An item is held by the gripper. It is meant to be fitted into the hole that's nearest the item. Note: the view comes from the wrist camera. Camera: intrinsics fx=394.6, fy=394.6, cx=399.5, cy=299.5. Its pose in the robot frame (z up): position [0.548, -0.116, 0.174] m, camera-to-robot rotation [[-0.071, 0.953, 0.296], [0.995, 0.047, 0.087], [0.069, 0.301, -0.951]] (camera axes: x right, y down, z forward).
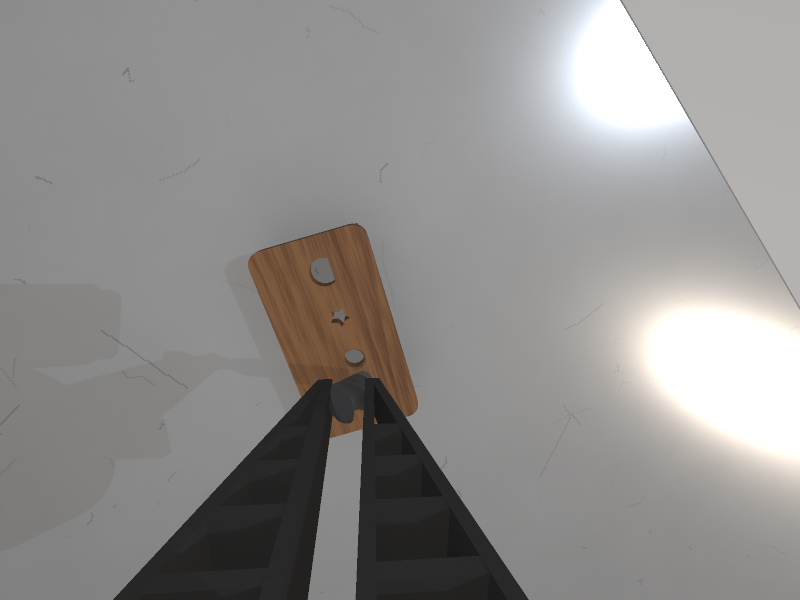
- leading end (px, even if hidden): [362, 381]
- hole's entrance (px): [354, 359]
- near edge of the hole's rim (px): [354, 350]
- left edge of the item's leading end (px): [354, 381]
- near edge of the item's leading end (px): [363, 373]
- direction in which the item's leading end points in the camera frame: [-0.05, 0.15, 0.99]
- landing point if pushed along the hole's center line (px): [363, 366]
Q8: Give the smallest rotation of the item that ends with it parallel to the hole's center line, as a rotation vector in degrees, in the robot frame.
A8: [-3, 26, 0]
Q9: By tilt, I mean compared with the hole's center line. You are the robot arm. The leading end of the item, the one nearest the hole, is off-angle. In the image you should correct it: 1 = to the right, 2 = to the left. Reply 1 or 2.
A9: 2
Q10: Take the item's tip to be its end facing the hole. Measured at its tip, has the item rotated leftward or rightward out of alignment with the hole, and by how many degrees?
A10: Rightward, 3.2°
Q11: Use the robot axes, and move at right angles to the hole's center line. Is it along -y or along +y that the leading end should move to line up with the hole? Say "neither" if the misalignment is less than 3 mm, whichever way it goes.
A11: -y
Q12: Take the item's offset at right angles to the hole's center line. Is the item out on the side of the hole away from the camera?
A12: Yes
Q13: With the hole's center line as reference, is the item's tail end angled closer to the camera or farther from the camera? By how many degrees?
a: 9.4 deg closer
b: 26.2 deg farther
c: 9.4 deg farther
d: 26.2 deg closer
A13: d
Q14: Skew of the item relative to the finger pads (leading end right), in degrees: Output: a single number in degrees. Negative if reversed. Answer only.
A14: 1.1
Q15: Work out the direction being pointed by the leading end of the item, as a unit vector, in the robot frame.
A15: [0.44, 0.05, -0.90]
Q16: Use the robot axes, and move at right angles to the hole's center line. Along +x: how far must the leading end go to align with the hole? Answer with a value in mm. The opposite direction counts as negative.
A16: -3
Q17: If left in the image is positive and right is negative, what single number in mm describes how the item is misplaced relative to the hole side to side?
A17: -4 mm
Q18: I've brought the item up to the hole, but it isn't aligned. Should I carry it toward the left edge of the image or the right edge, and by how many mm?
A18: The left edge, 4 mm
